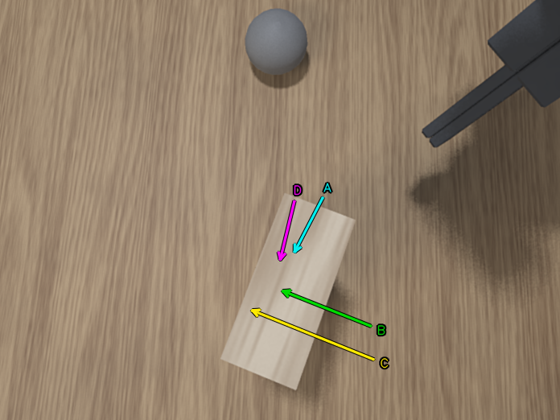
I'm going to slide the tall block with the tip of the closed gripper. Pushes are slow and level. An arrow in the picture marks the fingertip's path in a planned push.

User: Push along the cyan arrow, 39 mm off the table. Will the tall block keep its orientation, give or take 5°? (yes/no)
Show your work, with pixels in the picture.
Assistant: The push goes from (322, 197) to (294, 251).
In the picture, it goes mostly down.
The center of mass is at (279, 287).
The push's line passes through the center of mass.
Pushing down, through the center of mass, slides it with almost no turn.
Answer: yes
